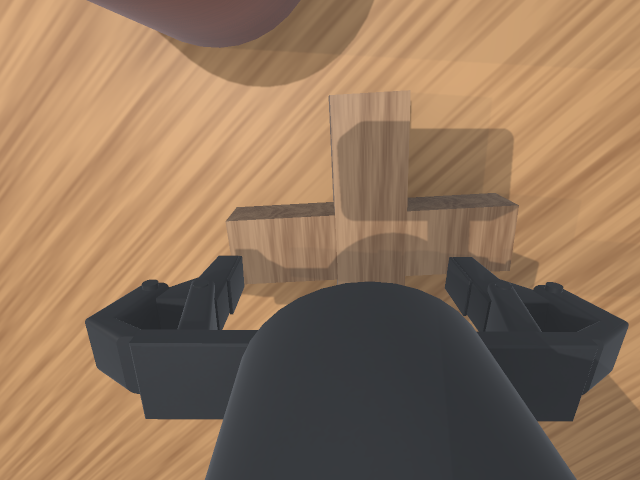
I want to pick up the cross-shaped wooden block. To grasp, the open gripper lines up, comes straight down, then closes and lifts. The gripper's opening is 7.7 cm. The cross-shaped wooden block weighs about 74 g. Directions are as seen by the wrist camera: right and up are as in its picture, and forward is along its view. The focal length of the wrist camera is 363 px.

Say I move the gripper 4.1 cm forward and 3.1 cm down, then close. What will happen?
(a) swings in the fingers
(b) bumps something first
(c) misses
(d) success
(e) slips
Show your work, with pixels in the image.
Open fingertips: (261, 327) and (418, 328)
Their height above the table: 0.8 cm
Way in: clear.
The fingers overlap it by 1.3 cm from their tips.
Width at the pads: 2.9 cm
Once gripped, the pads press on it about 5° from head-on.
Weight: about 74 g
Center of mass: (368, 237), 4.8 cm horizontally from the middle of where it's gripped
The pads can hold that.
Answer: d

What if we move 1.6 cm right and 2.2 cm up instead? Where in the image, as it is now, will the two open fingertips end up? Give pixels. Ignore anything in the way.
(285, 214) and (488, 215)

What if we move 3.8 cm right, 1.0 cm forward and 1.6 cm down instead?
(343, 307) and (532, 309)
